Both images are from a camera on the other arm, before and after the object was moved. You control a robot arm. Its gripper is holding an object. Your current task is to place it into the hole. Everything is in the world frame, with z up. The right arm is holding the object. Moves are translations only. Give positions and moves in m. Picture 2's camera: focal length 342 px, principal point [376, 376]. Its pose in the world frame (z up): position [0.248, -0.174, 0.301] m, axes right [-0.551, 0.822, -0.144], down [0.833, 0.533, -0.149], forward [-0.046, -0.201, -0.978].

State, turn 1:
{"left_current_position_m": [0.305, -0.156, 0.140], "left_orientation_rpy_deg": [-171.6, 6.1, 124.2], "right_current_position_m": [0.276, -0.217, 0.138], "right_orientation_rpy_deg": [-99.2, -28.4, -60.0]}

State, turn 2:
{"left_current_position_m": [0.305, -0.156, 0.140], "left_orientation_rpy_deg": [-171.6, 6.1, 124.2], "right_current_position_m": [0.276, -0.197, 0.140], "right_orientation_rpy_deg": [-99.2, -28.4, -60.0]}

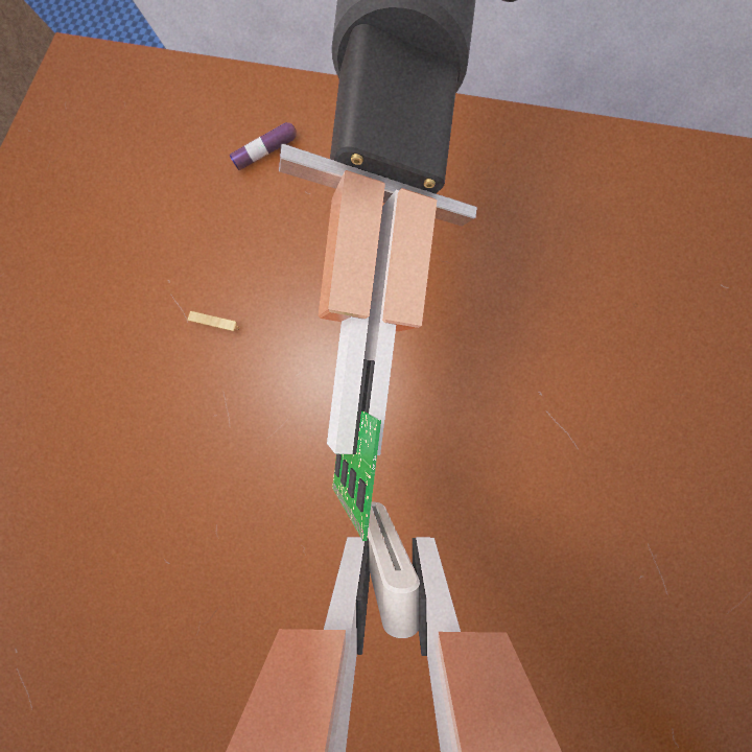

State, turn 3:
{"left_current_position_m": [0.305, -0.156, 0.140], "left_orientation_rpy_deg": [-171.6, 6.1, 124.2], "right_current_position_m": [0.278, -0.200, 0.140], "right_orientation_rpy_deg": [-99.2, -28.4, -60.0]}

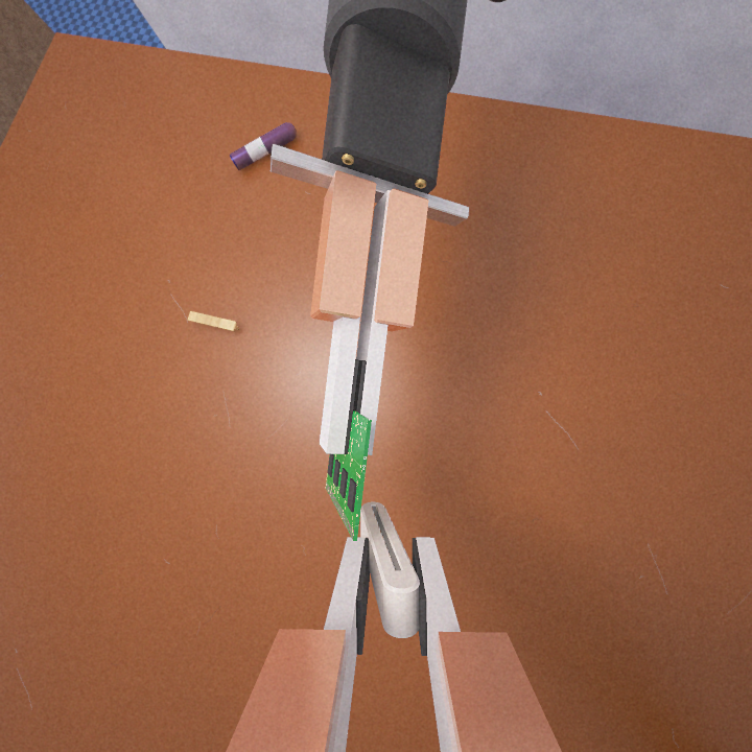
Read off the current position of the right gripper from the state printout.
[0.278, -0.200, 0.140]
